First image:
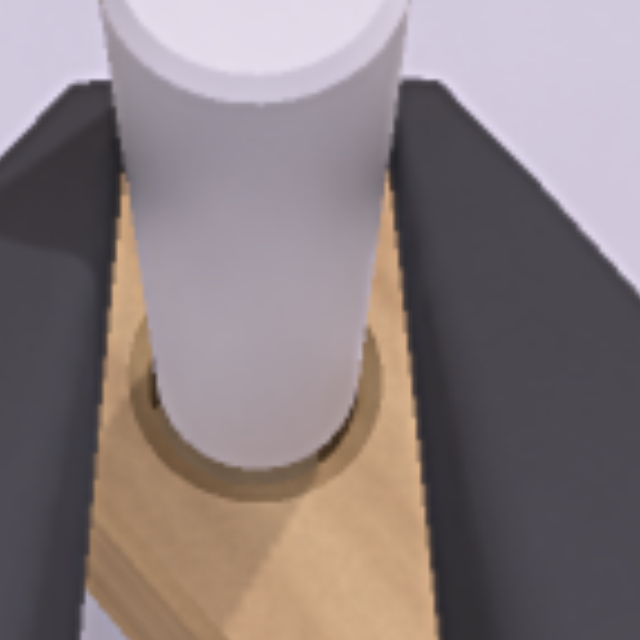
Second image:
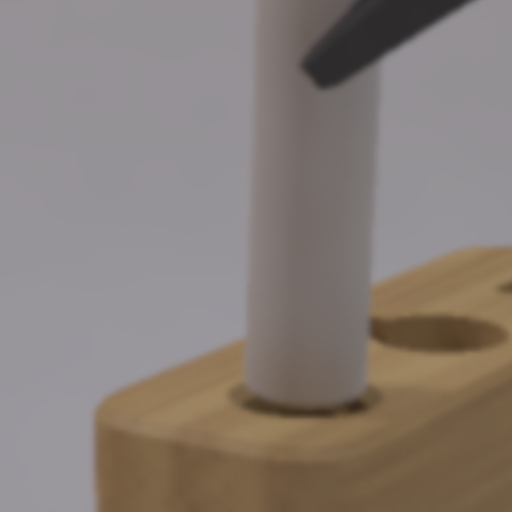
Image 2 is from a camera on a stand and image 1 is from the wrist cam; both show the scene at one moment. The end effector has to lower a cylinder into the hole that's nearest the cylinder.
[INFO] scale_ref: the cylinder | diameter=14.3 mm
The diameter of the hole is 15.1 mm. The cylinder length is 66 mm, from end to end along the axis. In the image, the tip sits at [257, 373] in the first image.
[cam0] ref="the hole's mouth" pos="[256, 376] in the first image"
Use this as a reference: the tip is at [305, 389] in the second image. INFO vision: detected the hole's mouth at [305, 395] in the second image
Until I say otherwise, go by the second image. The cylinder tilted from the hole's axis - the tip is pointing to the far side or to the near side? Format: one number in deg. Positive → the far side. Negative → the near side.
5
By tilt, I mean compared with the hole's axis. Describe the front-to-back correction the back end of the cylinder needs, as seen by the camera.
Leaning away from the camera
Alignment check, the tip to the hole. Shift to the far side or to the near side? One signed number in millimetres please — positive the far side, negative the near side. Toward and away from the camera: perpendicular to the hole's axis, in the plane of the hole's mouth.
0
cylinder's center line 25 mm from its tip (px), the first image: [256, 256]
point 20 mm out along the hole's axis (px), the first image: [285, 287]
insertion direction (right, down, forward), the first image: [-0.11, 0.42, 0.90]
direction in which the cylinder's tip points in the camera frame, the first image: [-0.02, 0.43, 0.90]
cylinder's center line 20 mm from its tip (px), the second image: [311, 227]
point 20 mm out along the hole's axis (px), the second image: [306, 229]
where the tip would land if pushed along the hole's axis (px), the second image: [305, 395]
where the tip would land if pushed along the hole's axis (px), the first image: [256, 376]
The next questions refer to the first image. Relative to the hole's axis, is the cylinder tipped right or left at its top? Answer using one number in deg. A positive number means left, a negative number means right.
5
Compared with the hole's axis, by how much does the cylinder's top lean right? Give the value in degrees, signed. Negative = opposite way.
-5
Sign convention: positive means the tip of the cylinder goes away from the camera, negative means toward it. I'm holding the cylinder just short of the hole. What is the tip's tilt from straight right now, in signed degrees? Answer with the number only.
2
